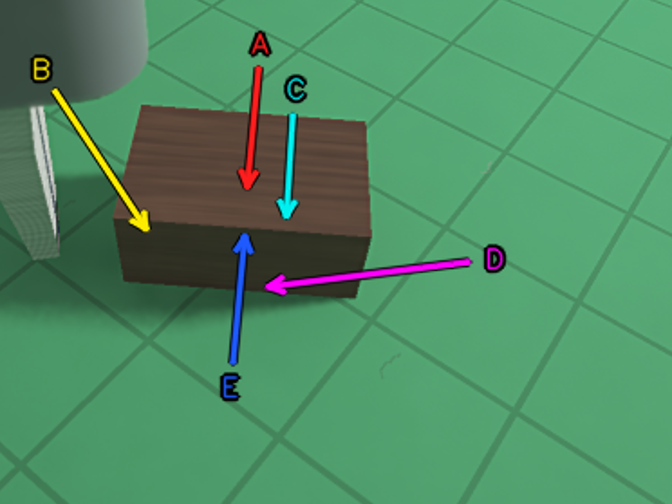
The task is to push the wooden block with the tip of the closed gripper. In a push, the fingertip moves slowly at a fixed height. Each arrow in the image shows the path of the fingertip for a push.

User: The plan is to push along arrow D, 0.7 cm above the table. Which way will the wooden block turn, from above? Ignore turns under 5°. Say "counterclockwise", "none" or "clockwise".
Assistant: clockwise
